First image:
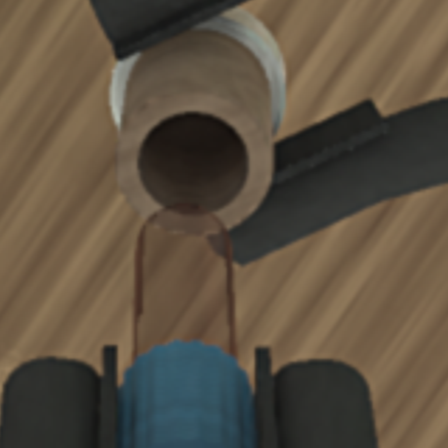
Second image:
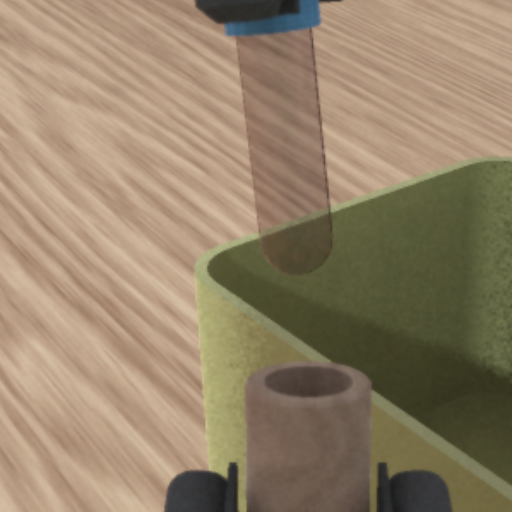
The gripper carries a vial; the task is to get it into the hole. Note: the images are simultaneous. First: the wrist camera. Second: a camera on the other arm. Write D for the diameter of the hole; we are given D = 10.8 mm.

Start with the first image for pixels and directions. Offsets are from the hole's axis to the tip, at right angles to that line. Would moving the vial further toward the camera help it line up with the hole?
Yes
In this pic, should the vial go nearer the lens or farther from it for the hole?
Nearer
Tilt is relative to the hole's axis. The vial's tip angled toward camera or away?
toward
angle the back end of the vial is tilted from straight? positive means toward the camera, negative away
-6°
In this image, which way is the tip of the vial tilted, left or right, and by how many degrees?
Left, 2 degrees
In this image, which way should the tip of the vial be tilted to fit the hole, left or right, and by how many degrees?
Right, 2 degrees
